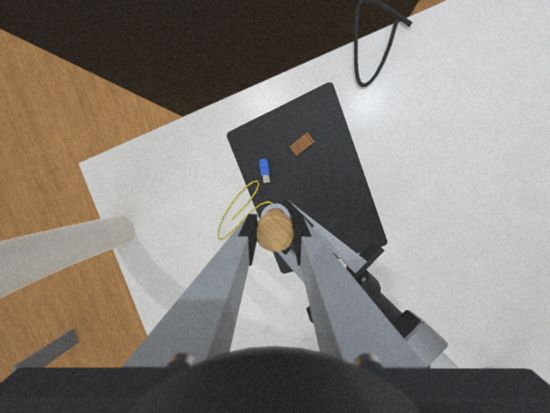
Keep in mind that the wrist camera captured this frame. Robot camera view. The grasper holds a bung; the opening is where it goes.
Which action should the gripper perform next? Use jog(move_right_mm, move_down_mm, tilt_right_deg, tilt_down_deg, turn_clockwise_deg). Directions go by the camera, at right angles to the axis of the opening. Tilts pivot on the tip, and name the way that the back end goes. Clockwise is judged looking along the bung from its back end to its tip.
jog(-0.1, 1.8, -3, -17, 0)
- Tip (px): (274, 217)
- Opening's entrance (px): (275, 218)
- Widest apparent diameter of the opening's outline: 21 px
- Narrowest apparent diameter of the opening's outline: 21 px
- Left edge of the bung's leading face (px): (265, 217)
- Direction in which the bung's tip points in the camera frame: [0.00, -0.27, 0.96]
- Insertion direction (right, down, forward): [0.05, 0.02, 1.00]
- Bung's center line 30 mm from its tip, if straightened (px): (273, 218)
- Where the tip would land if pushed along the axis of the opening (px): (275, 216)
